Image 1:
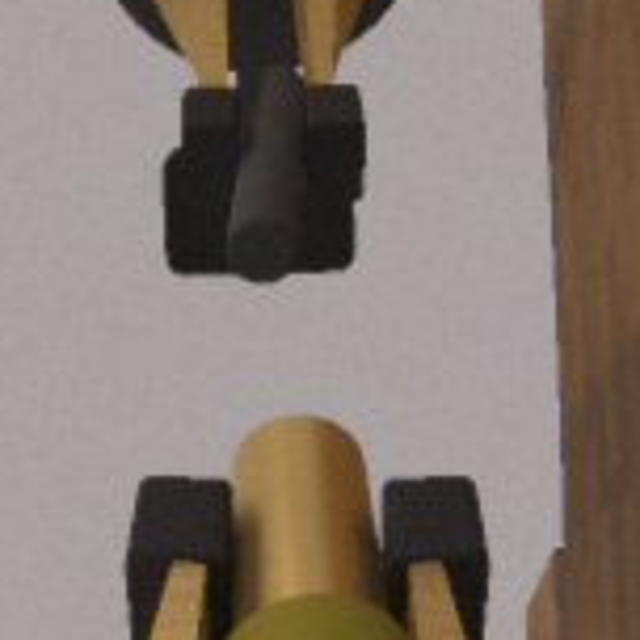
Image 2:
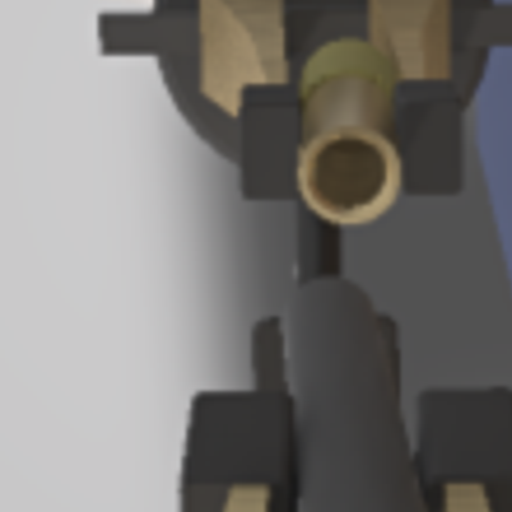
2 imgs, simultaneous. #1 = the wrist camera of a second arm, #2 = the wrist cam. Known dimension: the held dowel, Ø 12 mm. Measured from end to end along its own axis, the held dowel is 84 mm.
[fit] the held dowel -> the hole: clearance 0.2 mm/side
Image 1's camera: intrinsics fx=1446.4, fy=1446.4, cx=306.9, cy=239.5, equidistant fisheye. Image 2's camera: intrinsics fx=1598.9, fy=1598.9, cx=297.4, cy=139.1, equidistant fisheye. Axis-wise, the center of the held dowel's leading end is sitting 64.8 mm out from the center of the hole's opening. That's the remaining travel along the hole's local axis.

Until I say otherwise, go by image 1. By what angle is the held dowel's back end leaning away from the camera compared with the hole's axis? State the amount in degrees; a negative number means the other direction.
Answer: -0.1
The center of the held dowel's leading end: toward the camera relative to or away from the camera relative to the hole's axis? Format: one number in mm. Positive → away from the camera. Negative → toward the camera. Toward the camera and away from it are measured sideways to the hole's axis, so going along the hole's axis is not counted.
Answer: -0.3
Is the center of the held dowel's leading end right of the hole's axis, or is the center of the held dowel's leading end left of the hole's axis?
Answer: left
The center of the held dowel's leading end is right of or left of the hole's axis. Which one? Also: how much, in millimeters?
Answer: left, 2.7 mm
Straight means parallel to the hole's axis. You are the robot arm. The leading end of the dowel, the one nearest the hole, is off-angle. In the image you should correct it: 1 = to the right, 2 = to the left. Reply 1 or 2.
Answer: 1
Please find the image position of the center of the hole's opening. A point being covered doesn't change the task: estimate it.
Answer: (298, 472)
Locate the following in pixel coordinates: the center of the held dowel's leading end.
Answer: (261, 254)
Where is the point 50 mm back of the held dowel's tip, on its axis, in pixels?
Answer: (273, 145)
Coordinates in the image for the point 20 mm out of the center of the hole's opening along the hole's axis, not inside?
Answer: (290, 391)
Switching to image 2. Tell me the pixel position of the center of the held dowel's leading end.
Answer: (328, 318)
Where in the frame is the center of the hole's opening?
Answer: (349, 174)
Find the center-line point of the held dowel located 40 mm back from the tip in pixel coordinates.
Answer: (353, 460)
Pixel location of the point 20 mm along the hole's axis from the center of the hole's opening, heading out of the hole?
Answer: (350, 211)
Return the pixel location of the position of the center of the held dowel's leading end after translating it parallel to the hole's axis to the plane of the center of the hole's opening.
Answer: (333, 175)
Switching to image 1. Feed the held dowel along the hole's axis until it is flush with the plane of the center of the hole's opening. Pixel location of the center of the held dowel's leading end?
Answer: (276, 472)
